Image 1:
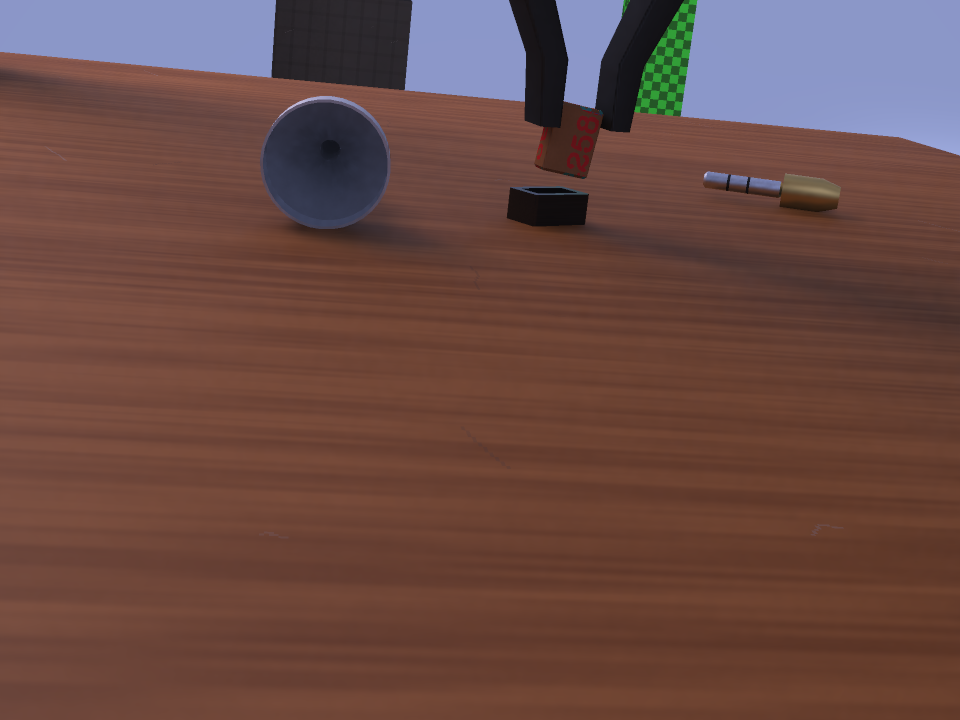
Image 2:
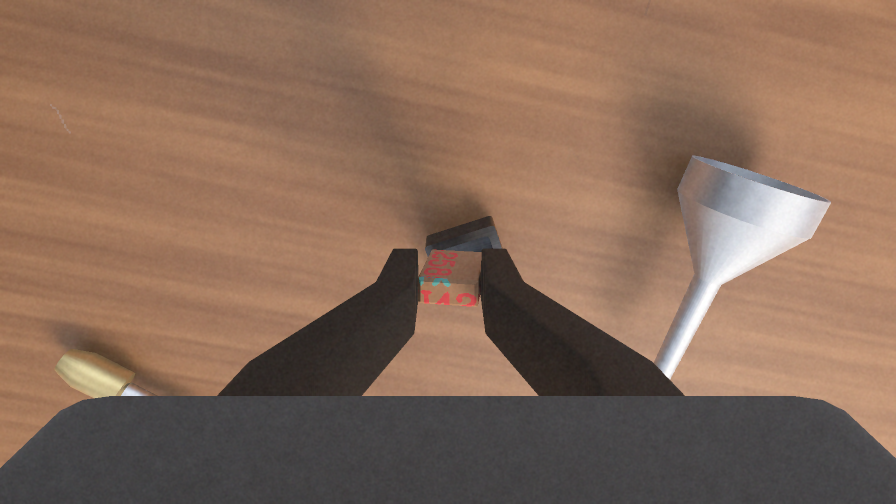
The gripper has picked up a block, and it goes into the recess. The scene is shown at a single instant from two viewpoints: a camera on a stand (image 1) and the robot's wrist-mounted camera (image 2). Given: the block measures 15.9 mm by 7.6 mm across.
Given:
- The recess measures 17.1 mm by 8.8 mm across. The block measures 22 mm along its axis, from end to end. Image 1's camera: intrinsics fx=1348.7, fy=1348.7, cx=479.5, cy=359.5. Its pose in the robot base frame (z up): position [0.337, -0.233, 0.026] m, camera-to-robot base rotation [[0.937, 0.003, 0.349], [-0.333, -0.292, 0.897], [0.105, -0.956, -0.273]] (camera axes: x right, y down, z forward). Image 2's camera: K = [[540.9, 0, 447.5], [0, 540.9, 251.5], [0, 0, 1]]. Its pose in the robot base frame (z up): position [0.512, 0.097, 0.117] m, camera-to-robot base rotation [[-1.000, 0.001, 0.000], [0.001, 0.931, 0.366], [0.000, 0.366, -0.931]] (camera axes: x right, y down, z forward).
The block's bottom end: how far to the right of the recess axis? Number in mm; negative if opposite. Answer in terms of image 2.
-2.4

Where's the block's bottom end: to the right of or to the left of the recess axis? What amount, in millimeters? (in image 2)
2.4 mm left

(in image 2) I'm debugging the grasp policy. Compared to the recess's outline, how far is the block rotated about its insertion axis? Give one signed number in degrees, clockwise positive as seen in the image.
19°

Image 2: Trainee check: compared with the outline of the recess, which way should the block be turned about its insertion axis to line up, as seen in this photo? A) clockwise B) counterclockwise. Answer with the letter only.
B

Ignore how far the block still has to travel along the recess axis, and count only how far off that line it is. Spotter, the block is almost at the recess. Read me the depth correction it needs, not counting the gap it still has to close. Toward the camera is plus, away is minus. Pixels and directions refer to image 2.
-0.8 mm

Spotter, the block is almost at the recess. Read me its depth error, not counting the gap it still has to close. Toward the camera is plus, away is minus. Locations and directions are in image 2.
+0.8 mm

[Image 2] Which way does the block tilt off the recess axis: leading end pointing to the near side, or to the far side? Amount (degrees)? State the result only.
1° to the far side

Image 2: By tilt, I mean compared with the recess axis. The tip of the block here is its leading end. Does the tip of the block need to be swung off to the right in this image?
No.
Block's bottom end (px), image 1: (559, 173)
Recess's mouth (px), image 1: (549, 190)
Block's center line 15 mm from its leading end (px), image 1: (572, 126)
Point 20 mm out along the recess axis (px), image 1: (557, 127)
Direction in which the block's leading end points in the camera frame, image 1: [-0.25, 0.94, 0.22]
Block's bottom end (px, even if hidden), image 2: (458, 261)
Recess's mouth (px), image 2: (466, 256)
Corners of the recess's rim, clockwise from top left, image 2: (435, 252), (488, 235), (496, 260), (444, 277)
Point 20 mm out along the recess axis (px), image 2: (468, 284)
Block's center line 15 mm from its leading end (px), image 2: (451, 282)
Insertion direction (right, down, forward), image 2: [0.00, -0.37, 0.93]
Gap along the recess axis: 5.8 mm
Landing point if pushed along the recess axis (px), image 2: (458, 254)
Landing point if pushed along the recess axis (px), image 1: (557, 191)

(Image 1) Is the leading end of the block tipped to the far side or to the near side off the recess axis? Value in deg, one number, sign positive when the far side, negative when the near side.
-3

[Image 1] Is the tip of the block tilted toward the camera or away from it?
toward
